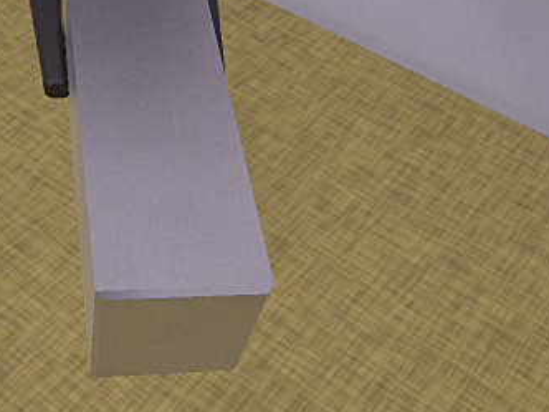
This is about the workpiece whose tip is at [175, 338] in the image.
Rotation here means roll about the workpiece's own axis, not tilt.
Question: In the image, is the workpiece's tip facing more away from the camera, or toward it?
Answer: Toward
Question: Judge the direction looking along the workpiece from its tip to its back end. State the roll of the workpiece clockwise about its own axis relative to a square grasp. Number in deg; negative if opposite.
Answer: +7
